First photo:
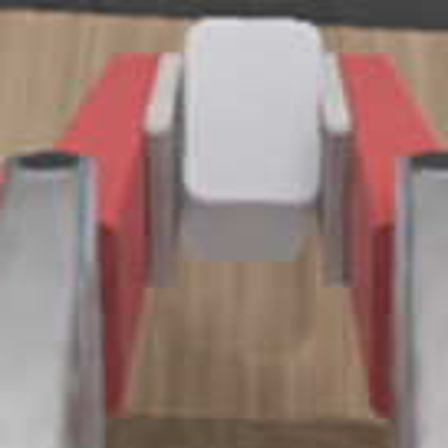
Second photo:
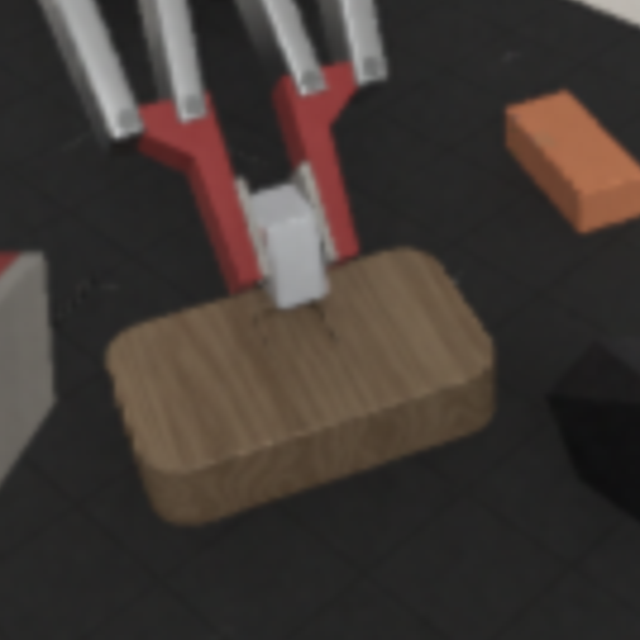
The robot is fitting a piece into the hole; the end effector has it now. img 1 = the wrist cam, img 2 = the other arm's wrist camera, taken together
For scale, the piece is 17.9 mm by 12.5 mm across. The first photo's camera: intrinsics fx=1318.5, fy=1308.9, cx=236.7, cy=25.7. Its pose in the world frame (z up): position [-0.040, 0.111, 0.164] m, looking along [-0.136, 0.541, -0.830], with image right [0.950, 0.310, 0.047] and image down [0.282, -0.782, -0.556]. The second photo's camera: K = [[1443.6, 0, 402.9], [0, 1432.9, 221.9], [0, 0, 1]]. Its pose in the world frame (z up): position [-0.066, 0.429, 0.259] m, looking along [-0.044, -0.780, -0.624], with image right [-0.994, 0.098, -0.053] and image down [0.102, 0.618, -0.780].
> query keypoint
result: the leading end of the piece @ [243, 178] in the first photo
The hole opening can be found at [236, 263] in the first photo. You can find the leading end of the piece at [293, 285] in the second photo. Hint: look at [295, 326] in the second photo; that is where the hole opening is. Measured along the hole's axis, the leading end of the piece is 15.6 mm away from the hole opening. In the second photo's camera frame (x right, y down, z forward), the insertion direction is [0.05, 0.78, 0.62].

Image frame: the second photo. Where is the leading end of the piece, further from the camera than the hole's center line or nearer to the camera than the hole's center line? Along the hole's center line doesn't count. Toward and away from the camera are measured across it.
nearer
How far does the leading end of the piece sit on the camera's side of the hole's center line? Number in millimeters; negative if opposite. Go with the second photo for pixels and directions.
+3
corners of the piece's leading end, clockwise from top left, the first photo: [186, 98], [302, 101], [302, 263], [181, 260]
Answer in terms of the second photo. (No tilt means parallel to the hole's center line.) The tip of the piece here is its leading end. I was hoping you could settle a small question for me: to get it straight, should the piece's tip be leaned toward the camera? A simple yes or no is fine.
No
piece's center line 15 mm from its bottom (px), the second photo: [283, 229]
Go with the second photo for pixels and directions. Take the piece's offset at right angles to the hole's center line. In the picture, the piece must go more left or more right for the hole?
More left
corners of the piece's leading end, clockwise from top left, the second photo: [256, 275], [305, 260], [331, 294], [279, 310]
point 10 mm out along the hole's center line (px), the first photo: [240, 226]
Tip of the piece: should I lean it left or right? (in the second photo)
Left.
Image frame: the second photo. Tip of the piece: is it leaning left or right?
Right.
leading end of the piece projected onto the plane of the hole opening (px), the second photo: [299, 333]
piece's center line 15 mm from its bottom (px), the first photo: [250, 132]
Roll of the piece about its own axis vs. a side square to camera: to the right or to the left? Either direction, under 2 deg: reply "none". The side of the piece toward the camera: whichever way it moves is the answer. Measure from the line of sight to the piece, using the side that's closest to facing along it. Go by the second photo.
right
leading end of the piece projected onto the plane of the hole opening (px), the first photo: [236, 240]
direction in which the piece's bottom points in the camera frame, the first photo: [-0.04, 0.41, 0.91]
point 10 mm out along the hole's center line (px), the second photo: [291, 295]
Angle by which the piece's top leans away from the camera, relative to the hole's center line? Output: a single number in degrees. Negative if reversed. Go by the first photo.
-10
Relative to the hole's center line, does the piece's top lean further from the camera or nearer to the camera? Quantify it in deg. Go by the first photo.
10 deg nearer
